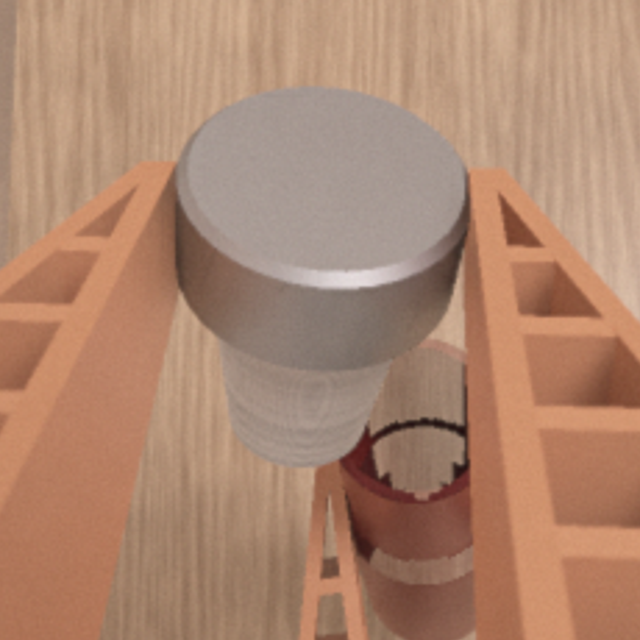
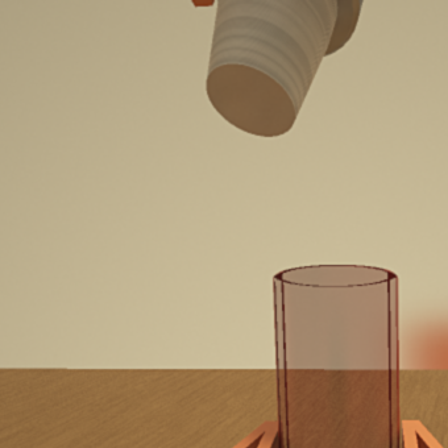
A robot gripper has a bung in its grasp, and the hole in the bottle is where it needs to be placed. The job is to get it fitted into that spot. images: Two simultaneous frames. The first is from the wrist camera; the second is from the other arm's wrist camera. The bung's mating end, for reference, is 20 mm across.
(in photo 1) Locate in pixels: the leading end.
(297,411)

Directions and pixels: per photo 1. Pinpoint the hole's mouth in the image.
(414,417)

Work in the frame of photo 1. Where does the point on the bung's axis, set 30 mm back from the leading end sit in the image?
(321,218)

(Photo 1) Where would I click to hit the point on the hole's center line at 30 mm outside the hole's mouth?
(406,335)

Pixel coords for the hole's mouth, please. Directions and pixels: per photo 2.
(335,276)

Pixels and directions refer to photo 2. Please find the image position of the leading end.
(251,102)

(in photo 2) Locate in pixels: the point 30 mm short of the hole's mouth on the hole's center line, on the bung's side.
(331,106)

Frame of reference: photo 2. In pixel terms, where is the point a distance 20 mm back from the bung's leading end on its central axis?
(278,7)

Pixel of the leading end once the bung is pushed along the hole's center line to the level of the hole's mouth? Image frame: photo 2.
(257,271)

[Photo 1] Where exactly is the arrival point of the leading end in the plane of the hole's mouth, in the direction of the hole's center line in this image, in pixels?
(321,478)

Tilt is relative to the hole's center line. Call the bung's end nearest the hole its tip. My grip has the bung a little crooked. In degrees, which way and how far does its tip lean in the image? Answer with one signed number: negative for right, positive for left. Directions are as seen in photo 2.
15°

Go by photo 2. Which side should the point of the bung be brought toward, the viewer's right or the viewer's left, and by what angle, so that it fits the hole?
The viewer's right, 15°

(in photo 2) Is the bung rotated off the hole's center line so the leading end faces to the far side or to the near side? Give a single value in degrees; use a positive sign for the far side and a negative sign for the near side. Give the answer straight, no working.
-18

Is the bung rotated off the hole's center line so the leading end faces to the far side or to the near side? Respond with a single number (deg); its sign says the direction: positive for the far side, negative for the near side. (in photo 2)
-18

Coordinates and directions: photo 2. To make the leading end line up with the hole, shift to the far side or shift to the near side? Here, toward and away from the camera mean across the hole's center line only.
Far side

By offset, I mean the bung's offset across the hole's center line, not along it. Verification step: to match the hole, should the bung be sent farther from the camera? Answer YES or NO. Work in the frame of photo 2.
YES

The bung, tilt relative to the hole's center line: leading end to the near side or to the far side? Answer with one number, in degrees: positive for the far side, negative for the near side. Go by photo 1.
-18

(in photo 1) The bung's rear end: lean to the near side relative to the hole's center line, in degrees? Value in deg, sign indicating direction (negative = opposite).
-18
